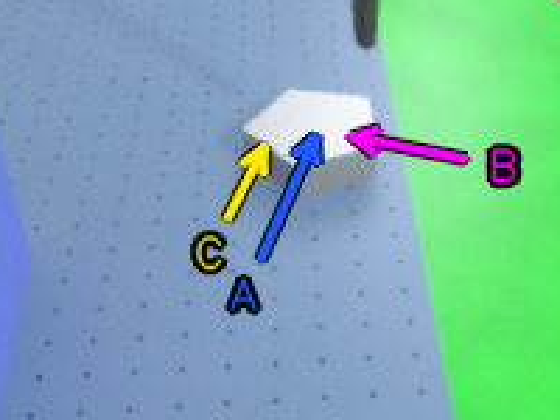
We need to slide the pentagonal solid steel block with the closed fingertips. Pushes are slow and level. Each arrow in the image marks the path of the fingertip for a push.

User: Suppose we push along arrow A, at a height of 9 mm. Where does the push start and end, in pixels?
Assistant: From (261, 258) to (315, 137)

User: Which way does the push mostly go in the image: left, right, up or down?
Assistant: up

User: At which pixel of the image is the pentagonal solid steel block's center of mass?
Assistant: (315, 140)

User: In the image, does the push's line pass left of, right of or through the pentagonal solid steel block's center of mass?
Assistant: Through it

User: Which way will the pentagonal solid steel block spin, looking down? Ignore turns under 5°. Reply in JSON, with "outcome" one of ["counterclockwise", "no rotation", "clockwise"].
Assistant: {"outcome": "no rotation"}
